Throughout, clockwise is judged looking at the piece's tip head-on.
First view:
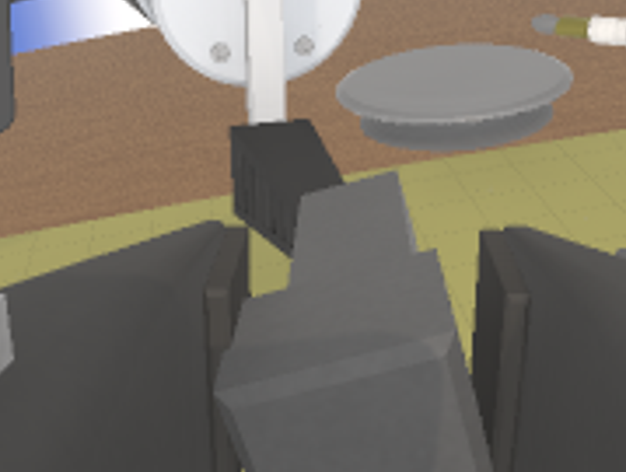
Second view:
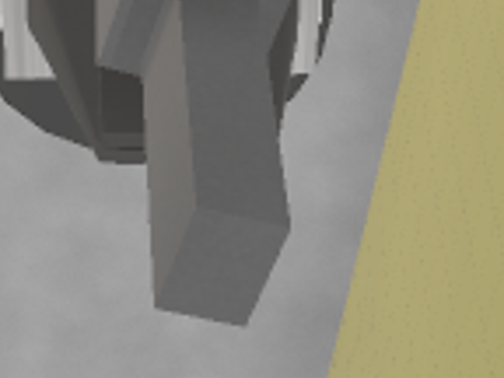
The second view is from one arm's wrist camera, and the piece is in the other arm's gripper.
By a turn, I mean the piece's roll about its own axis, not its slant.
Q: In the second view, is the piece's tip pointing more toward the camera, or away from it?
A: toward
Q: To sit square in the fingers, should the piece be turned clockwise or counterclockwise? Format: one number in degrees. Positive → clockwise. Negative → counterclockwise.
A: -17
